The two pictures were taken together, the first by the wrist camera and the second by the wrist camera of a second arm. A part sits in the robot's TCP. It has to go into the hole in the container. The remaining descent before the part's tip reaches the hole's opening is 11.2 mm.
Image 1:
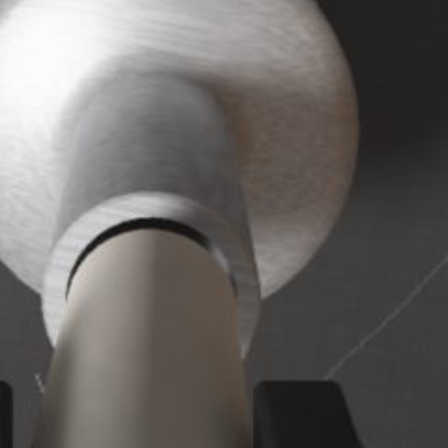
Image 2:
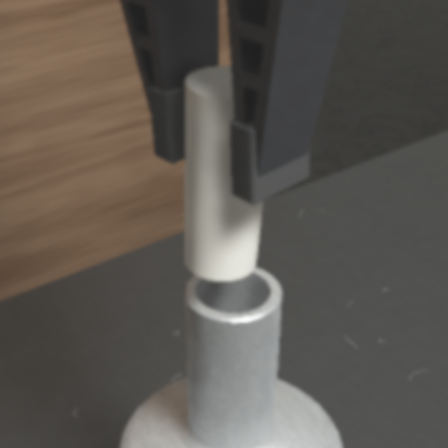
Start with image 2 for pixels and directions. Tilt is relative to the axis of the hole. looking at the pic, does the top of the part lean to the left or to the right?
right
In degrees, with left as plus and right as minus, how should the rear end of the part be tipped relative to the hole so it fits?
+3°
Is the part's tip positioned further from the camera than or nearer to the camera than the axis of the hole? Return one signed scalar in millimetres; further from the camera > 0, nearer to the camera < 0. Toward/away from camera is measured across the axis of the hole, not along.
-3.0
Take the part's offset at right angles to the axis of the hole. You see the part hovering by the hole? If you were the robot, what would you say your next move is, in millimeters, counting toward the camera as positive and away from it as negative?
-3.0 mm
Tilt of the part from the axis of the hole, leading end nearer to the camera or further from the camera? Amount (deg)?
nearer, 1°
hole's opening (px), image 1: [151, 301]
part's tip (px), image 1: [151, 311]
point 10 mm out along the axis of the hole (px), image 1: [150, 348]
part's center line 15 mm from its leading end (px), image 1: [145, 400]
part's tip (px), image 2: [219, 260]
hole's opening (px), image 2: [233, 290]
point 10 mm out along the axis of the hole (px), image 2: [233, 257]
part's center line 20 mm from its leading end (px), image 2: [224, 188]
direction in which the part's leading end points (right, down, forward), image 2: [-0.03, 0.82, 0.57]
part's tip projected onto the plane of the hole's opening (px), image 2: [219, 297]
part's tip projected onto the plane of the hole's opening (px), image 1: [152, 262]
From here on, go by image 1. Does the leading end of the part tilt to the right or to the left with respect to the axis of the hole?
right
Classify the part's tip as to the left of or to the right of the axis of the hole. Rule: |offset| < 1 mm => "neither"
neither
